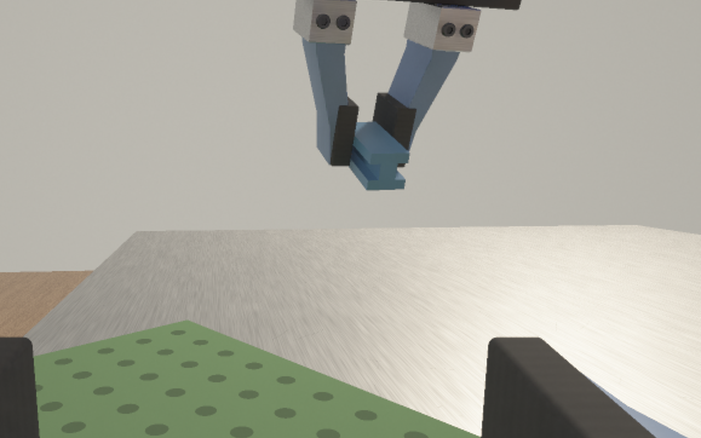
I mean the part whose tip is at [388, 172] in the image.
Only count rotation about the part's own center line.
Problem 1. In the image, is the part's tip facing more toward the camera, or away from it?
toward
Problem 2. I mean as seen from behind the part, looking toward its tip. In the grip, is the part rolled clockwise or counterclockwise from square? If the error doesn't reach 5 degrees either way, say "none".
none
